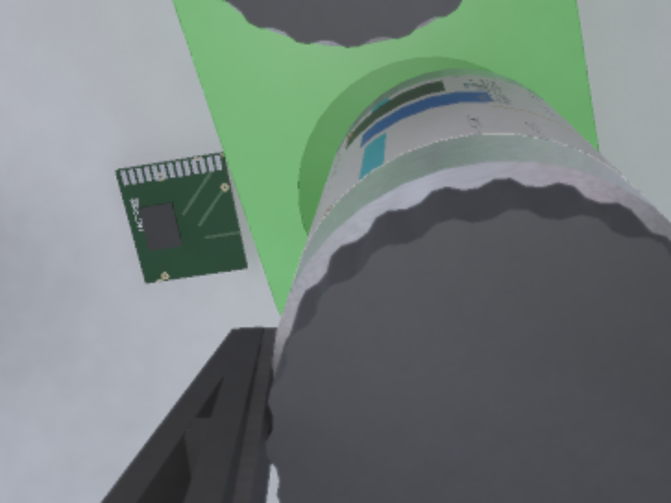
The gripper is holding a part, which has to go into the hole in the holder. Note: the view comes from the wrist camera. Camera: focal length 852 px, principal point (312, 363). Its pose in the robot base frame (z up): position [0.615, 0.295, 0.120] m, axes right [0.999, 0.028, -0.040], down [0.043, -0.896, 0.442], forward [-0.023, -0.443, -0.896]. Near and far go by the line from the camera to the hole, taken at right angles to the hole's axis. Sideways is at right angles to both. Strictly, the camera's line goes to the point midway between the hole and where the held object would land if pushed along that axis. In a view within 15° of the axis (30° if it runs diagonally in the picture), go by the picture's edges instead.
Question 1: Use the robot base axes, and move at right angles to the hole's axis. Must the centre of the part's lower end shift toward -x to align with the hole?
yes
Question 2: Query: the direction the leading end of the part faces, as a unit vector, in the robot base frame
[0.05, -0.02, -1.00]
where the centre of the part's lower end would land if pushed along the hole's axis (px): (449, 189)
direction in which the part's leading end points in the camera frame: [0.09, -0.43, 0.90]
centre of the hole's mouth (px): (425, 191)
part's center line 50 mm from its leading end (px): (470, 281)
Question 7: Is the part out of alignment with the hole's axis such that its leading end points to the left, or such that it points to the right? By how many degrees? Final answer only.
right, 2°
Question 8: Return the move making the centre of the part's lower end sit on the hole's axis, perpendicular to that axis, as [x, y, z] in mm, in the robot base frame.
[-4.9, -0.6, 0.0]
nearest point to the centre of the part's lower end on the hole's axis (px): (427, 199)
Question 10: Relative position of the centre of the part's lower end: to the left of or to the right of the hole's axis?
right
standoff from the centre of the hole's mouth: 6.4 mm
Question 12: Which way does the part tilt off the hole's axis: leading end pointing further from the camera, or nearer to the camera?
further
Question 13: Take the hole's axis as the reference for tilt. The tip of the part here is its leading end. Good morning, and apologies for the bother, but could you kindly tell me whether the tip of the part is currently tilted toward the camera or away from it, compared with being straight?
Away
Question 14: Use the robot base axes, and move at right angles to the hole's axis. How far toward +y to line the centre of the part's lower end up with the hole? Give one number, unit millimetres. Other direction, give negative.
-0.6
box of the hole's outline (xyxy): [298, 57, 555, 308]
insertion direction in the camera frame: [0.04, -0.44, 0.90]
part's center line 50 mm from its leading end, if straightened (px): (488, 287)
